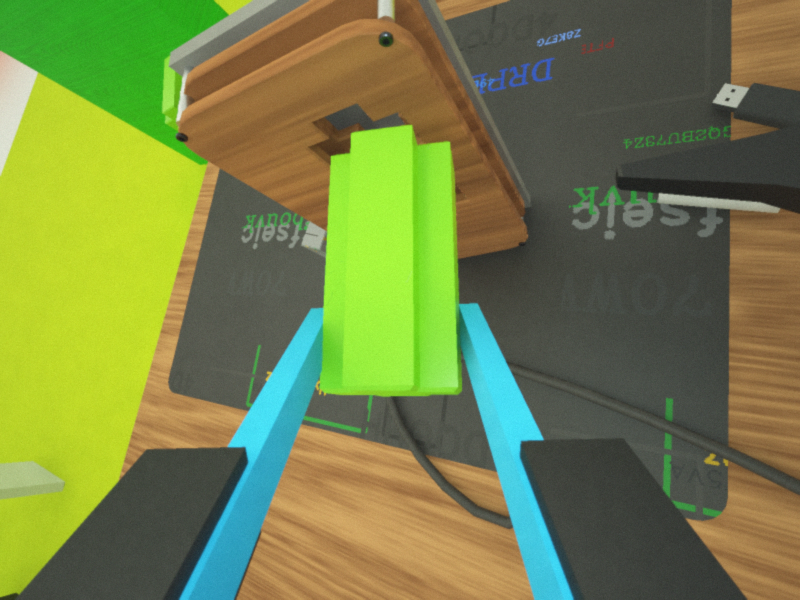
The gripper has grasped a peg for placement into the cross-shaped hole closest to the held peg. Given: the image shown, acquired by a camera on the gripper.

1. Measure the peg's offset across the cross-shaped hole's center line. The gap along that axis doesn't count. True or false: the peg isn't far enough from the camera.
True
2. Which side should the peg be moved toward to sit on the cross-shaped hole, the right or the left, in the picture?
left
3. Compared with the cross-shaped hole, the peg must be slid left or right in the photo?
Left
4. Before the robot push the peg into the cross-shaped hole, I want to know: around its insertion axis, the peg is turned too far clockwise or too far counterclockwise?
Too far clockwise
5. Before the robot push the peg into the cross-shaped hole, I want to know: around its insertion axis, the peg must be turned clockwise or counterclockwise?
Counterclockwise
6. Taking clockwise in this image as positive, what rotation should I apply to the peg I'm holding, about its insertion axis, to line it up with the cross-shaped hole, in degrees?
-17°
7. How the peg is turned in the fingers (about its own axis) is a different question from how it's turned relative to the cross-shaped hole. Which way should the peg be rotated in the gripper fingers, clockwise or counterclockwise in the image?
Clockwise
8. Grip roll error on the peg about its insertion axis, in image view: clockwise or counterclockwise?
counterclockwise
